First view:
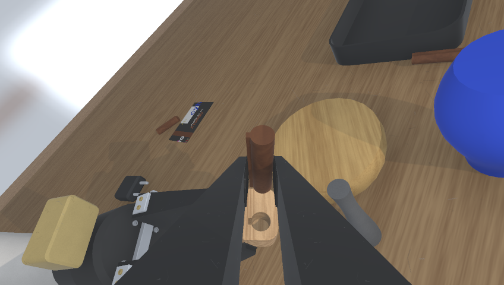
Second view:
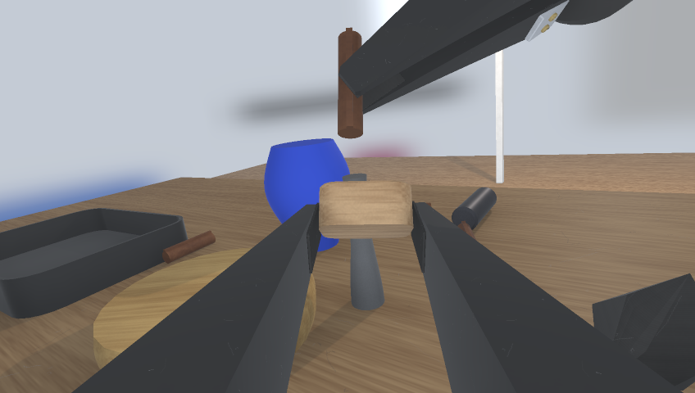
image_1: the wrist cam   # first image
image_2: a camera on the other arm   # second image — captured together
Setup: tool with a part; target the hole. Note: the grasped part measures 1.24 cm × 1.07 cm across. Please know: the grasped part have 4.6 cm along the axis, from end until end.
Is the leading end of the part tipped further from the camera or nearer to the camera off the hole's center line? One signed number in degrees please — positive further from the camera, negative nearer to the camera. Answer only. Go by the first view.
0
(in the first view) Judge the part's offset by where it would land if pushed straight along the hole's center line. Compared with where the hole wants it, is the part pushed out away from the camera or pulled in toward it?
Pushed out
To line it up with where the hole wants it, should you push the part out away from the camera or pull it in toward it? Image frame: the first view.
Pull in
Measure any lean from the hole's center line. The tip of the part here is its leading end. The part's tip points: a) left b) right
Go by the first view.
b
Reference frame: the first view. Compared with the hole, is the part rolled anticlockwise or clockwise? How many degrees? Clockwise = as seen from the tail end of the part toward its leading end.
0°
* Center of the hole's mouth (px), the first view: [260, 221]
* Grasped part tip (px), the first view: [262, 184]
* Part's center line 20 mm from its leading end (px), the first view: [262, 166]
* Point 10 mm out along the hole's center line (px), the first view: [261, 215]
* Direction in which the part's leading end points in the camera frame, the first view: [0.03, 0.59, 0.81]
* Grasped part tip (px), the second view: [350, 133]
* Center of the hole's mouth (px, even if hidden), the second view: [379, 193]
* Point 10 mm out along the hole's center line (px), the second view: [379, 170]
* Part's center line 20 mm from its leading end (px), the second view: [350, 90]
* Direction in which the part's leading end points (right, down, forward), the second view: [0.00, 0.97, -0.25]
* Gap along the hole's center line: 26.7 mm
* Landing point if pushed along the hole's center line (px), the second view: [350, 194]
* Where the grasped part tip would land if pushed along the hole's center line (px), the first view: [260, 203]
